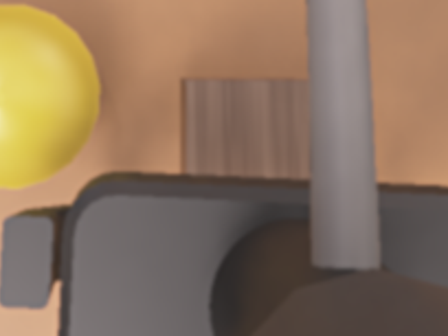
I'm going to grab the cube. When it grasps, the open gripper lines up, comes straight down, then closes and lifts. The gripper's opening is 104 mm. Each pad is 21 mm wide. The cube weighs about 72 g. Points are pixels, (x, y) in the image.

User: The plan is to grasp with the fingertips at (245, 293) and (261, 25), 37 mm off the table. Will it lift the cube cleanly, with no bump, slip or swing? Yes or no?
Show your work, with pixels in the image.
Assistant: Way in: clear.
The fingers overlap it by 12 mm from their tips.
Width at the pads: 49 mm
Once gripped, the pads press on it head-on.
Weight: about 72 g
Center of mass: (243, 139), 3 mm horizontally from the middle of where it's gripped
The pads can hold that.
Answer: Yes
